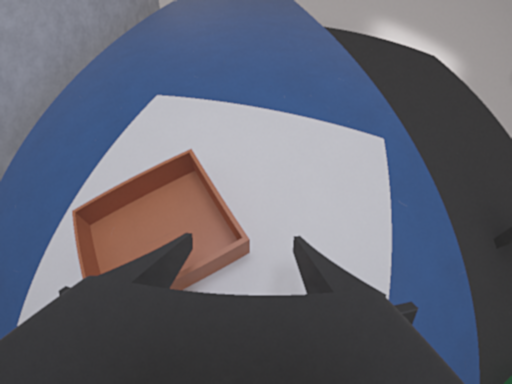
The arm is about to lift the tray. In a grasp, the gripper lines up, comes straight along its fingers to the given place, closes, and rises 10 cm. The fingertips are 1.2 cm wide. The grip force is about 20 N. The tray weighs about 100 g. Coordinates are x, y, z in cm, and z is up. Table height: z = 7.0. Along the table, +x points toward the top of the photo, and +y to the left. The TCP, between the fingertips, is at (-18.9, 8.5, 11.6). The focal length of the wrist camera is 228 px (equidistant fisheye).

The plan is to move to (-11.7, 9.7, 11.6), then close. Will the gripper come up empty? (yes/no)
yes

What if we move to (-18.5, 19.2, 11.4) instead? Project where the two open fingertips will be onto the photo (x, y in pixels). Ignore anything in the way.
(84, 228) and (151, 235)

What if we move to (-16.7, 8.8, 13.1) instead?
(188, 204) and (290, 207)

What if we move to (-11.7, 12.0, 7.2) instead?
(179, 191) and (247, 192)
